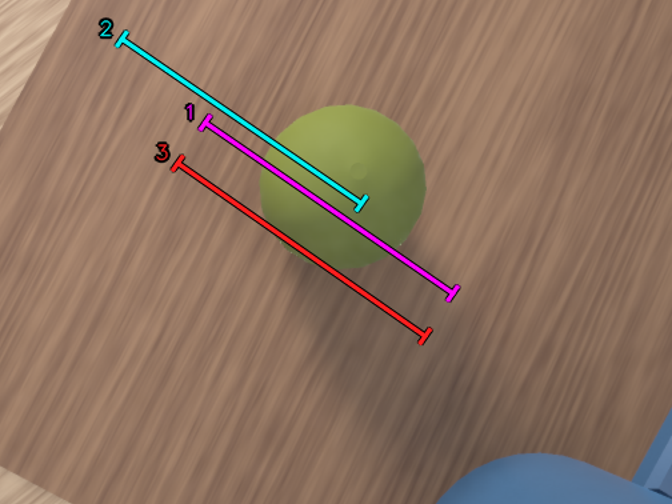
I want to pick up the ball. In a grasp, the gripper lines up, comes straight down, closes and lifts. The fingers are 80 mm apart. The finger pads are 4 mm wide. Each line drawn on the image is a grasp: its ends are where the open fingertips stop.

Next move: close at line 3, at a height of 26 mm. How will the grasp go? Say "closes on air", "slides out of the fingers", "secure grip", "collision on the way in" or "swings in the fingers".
slides out of the fingers
